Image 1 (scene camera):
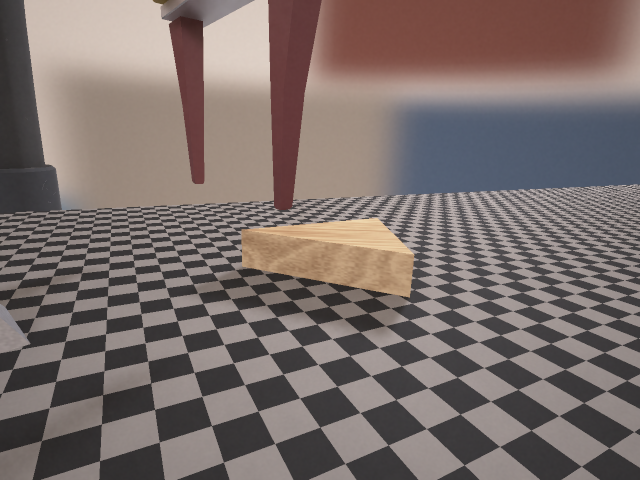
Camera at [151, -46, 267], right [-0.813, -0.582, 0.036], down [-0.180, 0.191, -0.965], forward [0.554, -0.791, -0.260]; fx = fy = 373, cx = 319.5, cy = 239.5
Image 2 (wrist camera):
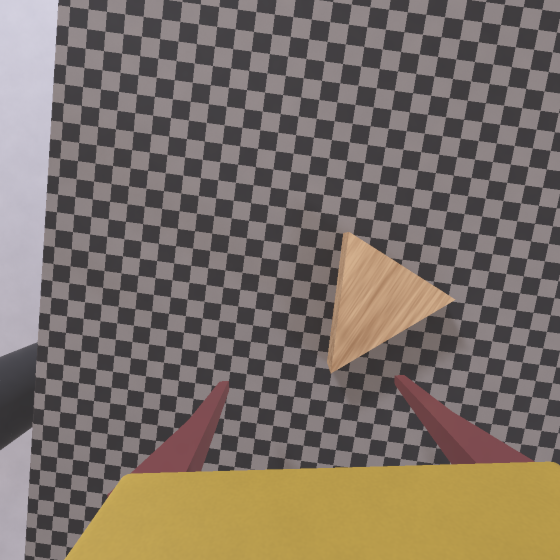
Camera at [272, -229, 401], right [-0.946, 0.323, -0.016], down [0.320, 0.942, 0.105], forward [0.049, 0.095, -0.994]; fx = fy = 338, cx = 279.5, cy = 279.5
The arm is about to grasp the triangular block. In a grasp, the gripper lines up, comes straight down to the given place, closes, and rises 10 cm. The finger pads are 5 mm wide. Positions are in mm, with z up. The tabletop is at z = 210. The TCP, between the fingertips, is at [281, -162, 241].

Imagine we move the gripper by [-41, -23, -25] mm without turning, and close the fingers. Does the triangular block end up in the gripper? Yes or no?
No

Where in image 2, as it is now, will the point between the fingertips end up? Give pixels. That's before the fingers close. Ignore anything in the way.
[364, 302]

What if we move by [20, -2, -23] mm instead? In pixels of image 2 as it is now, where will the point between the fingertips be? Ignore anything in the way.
[273, 374]

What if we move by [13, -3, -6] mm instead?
[283, 381]
